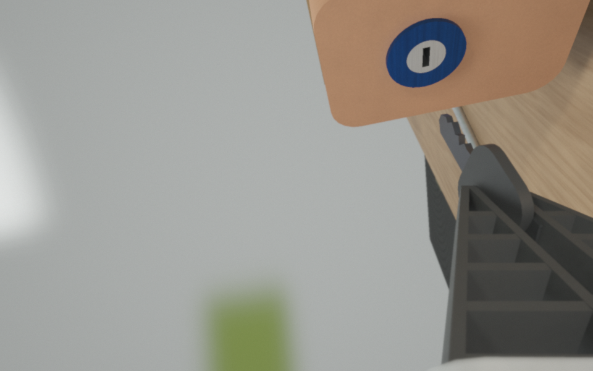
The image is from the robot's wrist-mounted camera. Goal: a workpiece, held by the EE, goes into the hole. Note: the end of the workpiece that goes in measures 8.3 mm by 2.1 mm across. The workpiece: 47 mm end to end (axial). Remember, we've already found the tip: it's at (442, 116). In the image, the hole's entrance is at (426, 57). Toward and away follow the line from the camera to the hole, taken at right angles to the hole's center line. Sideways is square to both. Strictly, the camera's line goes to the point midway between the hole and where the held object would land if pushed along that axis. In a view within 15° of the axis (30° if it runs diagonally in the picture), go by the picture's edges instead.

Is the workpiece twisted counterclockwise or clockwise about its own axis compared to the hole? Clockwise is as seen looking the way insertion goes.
clockwise
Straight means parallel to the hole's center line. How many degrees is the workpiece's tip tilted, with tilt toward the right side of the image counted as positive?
-7°
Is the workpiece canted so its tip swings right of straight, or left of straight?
Left
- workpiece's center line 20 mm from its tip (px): (469, 162)
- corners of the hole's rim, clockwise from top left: (422, 48), (430, 46), (429, 65), (422, 67)
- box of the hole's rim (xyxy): [422, 46, 430, 67]
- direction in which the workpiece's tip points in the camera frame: [-0.18, -0.79, 0.59]
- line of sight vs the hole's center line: 42°
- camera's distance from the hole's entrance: 16.5 cm
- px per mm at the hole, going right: 2.9
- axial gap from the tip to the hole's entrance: 30 mm
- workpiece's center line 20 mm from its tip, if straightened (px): (461, 163)
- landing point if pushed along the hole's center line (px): (420, 58)
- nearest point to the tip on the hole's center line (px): (449, 115)
